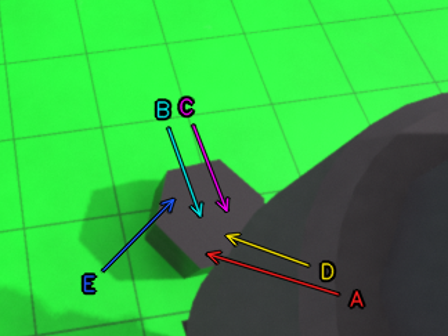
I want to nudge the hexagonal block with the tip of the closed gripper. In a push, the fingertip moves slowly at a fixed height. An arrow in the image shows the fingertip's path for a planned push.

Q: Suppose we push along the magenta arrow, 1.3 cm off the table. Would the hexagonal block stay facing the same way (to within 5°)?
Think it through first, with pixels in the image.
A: The push goes from (193, 125) to (226, 210).
In the image, it goes mostly down.
The center of mass is at (201, 219).
The push's line passes right of the center of mass.
Pushing down, right of the center of mass, turns it clockwise.
Answer: No.
